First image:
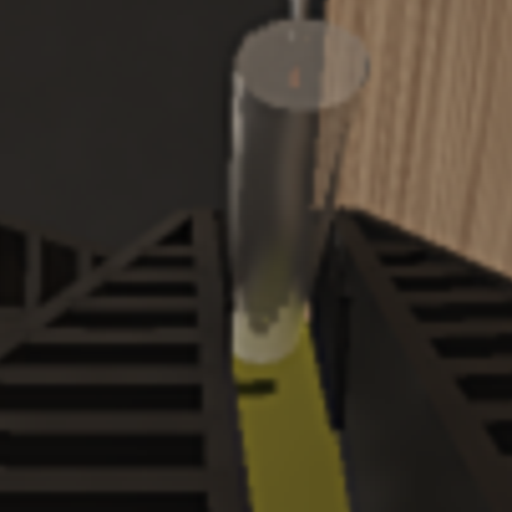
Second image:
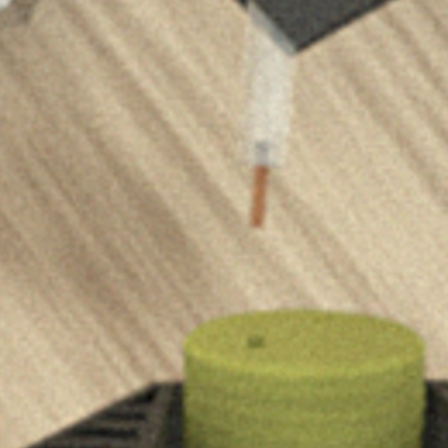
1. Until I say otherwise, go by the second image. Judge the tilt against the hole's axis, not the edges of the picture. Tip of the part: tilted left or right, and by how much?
Left by 4°
